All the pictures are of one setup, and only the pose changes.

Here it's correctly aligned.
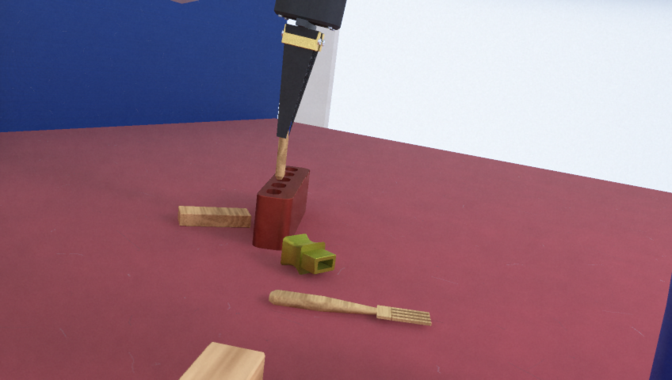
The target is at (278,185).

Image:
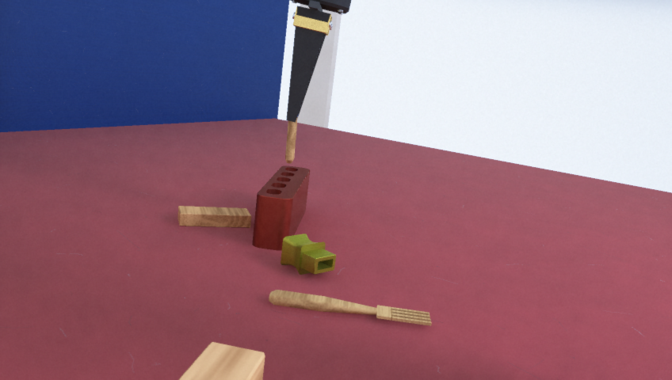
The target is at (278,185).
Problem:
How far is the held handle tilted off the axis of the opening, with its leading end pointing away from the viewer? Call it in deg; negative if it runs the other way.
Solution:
+6

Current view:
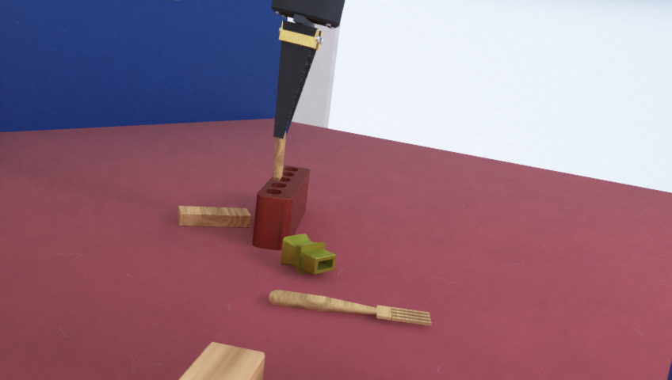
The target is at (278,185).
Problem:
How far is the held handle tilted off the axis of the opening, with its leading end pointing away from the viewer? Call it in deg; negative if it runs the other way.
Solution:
+3

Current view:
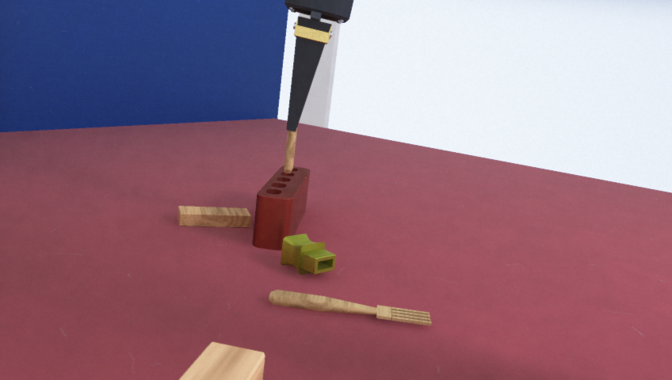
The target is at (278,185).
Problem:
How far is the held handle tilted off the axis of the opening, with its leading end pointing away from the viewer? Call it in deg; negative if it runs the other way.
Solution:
0

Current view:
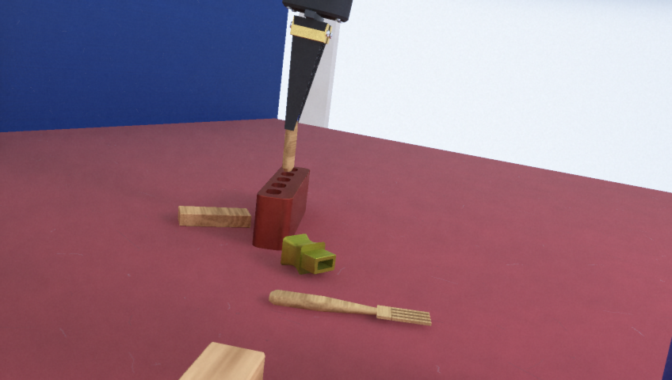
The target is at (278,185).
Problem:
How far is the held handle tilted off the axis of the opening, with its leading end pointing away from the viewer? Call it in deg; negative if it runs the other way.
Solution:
+5

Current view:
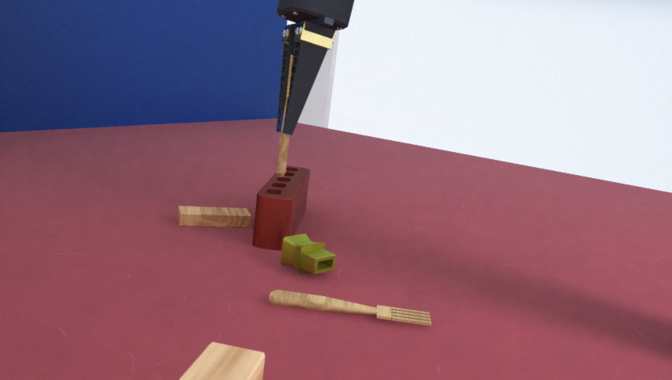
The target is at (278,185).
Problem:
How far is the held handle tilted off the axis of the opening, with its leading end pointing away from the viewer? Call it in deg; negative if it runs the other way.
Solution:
0

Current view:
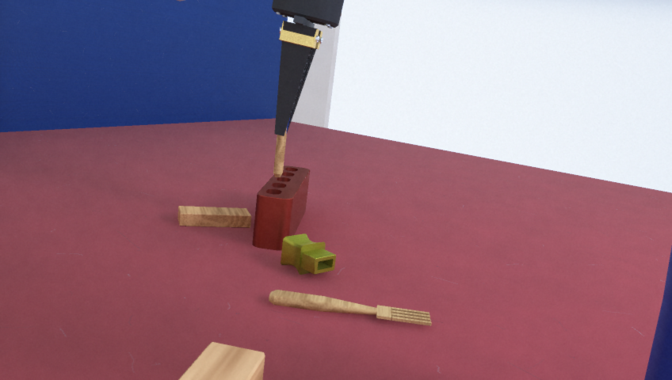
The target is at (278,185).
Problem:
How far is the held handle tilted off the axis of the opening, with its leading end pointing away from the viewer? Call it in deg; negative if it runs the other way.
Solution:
0

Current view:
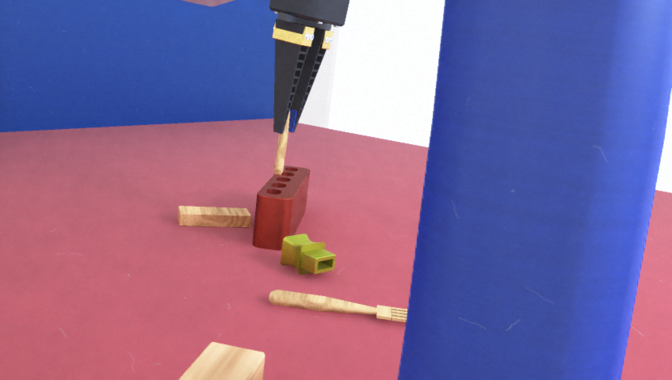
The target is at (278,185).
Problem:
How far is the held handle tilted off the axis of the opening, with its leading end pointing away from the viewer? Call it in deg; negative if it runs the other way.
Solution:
-19
